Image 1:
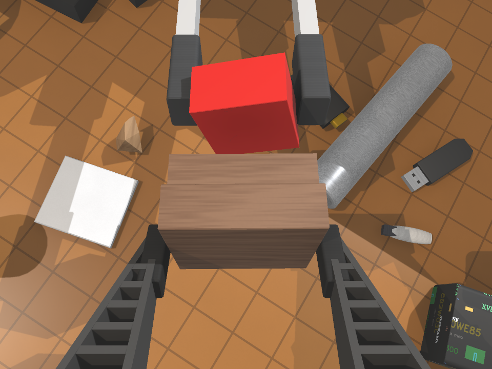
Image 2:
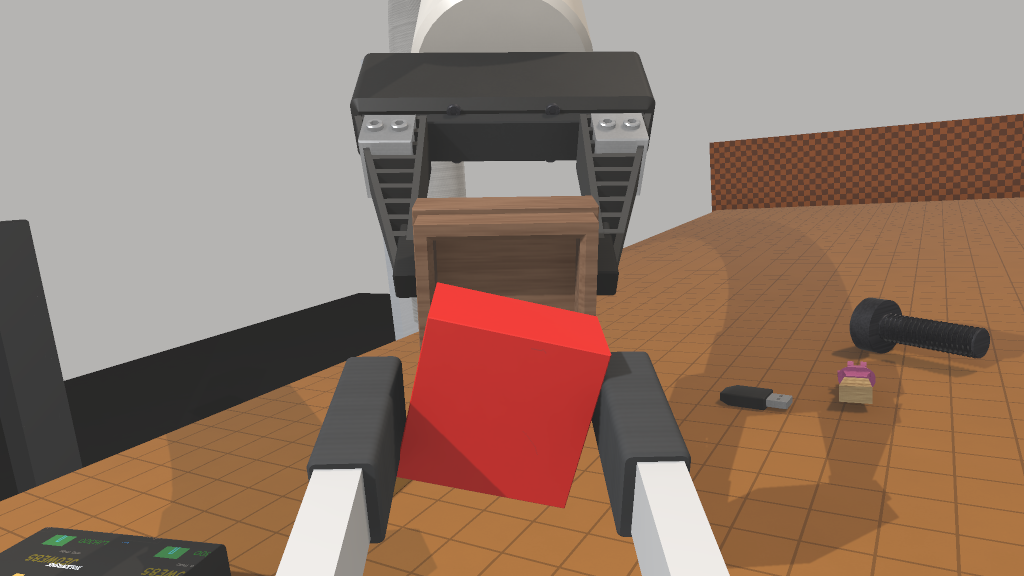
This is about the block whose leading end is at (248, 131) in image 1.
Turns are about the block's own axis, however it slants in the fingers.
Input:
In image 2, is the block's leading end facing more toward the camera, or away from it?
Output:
away

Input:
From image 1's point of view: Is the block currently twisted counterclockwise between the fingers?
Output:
yes

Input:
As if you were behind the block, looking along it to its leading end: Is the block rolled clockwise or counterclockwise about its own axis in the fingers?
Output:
clockwise

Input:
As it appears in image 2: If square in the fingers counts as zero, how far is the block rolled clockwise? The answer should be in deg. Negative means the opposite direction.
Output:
13.7

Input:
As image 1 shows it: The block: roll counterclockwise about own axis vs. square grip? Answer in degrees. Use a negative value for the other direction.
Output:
13.7
